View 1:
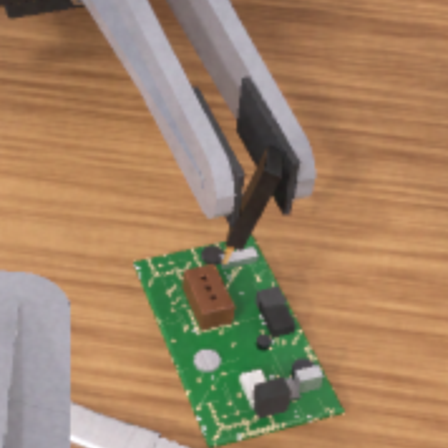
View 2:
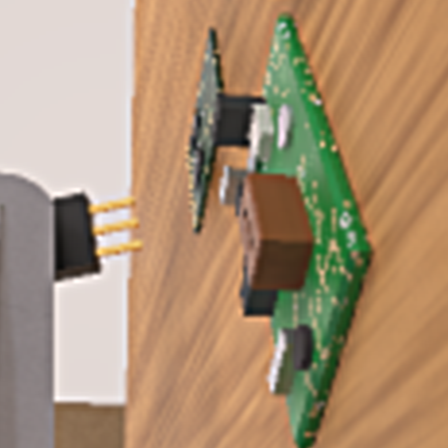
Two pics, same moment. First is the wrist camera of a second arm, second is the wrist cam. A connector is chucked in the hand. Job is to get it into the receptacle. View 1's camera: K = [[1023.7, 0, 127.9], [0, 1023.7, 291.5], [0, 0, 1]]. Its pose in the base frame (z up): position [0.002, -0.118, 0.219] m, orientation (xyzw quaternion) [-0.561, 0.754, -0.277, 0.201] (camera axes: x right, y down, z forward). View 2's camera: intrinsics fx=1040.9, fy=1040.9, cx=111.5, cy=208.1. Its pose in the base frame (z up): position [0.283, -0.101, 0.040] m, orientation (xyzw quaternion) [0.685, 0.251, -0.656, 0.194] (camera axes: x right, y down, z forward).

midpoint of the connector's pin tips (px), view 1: (226, 254)
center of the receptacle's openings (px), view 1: (208, 287)
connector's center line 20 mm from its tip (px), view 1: (257, 195)
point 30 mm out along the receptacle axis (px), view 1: (217, 208)
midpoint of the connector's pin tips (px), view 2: (137, 222)
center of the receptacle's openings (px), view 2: (248, 229)
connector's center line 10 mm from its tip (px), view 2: (72, 236)
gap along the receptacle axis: 15.7 mm
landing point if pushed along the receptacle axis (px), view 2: (242, 228)
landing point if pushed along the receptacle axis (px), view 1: (221, 293)

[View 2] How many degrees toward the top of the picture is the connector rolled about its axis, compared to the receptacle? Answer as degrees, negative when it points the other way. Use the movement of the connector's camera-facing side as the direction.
-30

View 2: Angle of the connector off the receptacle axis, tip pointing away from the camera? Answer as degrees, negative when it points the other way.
-11

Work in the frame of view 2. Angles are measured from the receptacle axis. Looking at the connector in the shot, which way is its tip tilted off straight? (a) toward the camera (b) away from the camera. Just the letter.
a

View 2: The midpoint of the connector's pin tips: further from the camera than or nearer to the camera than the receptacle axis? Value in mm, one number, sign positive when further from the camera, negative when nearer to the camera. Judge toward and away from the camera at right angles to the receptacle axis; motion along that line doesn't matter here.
3.9

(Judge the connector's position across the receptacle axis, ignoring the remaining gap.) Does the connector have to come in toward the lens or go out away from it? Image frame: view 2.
in

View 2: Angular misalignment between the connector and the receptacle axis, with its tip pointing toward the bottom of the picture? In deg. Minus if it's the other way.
-16

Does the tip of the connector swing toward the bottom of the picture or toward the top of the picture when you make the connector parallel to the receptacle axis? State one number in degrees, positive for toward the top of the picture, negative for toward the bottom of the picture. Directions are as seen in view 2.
-16

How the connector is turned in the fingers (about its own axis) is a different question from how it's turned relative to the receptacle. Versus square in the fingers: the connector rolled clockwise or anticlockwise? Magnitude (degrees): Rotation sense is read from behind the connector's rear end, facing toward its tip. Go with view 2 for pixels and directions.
30 degrees clockwise

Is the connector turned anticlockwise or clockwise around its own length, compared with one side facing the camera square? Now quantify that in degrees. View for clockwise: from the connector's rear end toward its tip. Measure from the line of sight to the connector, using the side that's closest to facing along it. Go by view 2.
Unclear from this view: somewhere between 0 degrees and 34 degrees anticlockwise. I'd look again from closer, or from another side.

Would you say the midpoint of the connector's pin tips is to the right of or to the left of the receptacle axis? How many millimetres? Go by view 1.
3.5 mm right

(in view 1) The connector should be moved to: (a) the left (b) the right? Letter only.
a
